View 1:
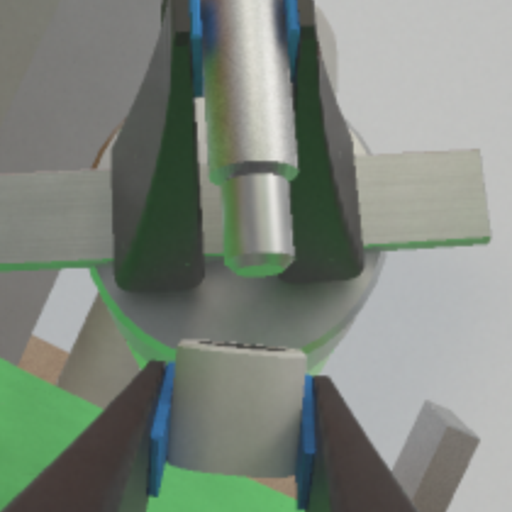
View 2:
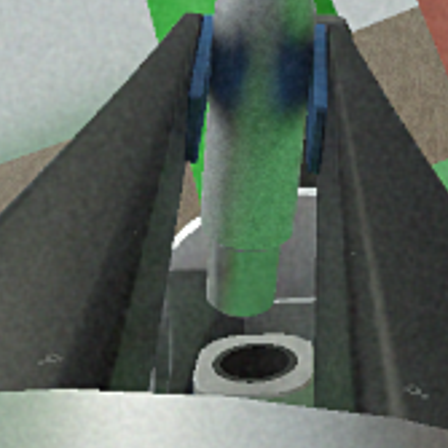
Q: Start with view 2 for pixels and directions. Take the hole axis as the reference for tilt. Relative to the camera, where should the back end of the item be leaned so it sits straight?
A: Away from the camera
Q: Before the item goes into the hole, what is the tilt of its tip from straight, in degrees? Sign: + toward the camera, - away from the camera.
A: -13.0°
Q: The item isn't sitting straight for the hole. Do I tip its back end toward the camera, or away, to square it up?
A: Away
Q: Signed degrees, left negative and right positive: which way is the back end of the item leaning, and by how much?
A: +7.5°
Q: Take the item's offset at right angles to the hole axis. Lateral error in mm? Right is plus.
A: -1.5 mm
